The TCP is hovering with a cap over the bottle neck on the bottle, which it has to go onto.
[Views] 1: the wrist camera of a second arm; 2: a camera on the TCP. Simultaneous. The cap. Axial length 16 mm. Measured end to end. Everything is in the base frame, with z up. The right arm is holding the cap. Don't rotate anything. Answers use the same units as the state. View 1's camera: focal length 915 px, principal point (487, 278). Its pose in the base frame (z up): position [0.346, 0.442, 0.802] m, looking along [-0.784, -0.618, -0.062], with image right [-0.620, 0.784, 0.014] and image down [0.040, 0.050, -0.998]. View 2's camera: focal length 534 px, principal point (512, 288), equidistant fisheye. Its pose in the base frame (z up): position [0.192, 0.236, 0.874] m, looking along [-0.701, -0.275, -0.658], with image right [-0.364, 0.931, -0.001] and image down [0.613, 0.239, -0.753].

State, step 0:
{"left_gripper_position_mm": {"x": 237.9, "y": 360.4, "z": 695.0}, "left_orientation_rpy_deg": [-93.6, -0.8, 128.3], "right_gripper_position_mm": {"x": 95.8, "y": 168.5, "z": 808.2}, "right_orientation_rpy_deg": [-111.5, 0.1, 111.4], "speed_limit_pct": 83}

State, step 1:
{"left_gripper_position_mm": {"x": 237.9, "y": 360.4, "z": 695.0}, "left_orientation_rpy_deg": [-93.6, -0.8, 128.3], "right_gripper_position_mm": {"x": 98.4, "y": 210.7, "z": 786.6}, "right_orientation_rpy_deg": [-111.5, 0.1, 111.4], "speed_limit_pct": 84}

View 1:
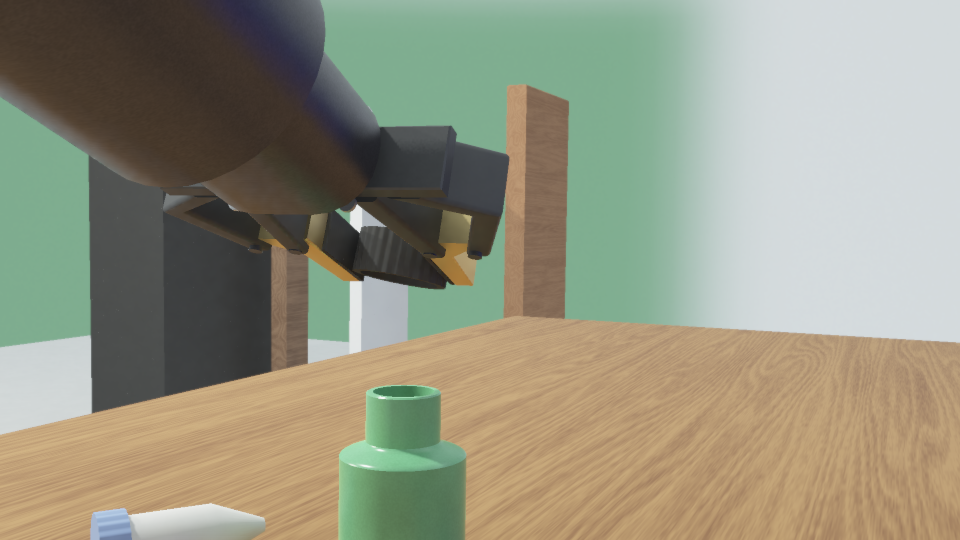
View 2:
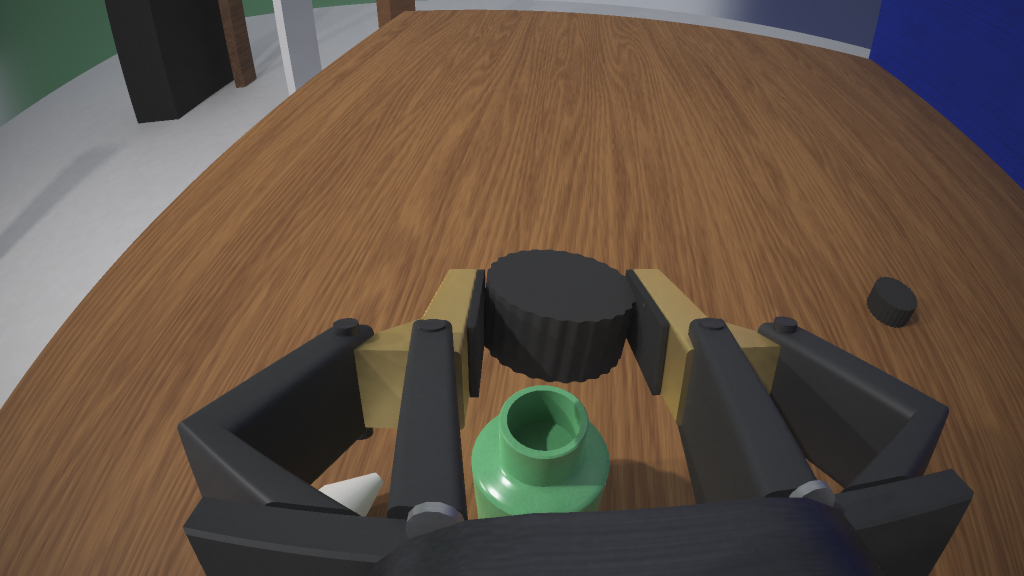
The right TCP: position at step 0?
{"x": 95.8, "y": 168.5, "z": 808.2}

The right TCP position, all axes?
{"x": 98.4, "y": 210.7, "z": 786.6}
